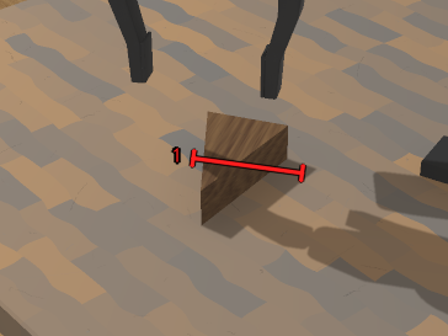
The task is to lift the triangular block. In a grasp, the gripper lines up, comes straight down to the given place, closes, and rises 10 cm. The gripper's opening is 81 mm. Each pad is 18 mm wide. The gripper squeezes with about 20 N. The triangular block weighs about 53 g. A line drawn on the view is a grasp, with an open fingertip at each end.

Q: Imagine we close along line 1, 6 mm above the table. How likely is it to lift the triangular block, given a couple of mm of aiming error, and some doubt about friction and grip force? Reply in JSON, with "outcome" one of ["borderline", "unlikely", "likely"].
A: {"outcome": "likely"}
